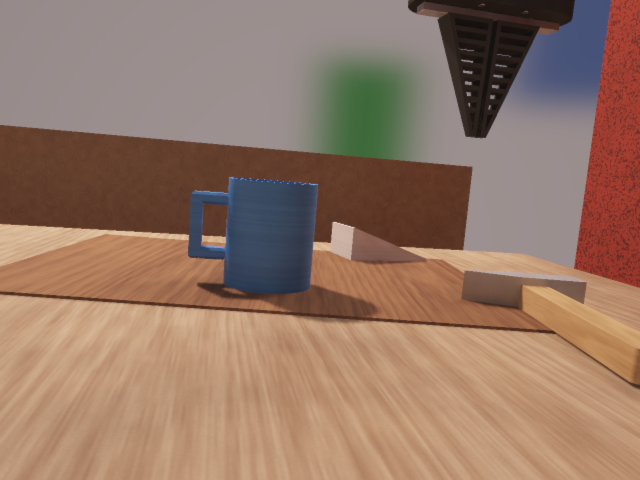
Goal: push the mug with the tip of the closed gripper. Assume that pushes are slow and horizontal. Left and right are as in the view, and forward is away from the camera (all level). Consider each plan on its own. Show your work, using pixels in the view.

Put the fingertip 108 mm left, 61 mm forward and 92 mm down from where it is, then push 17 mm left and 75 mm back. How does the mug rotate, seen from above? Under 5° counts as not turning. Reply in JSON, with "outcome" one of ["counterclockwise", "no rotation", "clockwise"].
Center of mass: (261, 239)
Path: (323, 235) to (302, 245)
Looking along the push, its line passes 35 mm left of the center of mass.
Pushing on the left turns it clockwise.
Answer: {"outcome": "clockwise"}

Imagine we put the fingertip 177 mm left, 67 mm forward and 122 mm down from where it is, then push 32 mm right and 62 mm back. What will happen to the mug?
Center of mass: (261, 239)
Path: (245, 262) to (275, 278)
Looking along the push, its line passes 12 mm left of the center of mass.
Pushing on the left turns it clockwise.
Answer: It slides, and turns clockwise by about 25° (seen from above).

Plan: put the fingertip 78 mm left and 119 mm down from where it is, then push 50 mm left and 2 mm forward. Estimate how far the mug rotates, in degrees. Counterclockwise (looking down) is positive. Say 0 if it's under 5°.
Center of mass: (261, 239)
Path: (359, 282) to (295, 276)
The line of the push goes through the center of mass.
That leaves almost no lever to turn it.
Answer: 0

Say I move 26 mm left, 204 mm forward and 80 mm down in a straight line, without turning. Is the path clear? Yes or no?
Path of the gripper's tip: (475, 137) to (394, 217)
Height above the table: 127 mm to 47 mm
Nothing is in the way.
Answer: Yes

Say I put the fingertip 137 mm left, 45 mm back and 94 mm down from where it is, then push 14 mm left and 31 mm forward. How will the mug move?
Center of mass: (261, 239)
Path: (283, 253) to (268, 246)
Looking along the push, its line passes 1 mm left of the center of mass.
That leaves almost no lever to turn it.
Answer: It slides along with almost no turn.
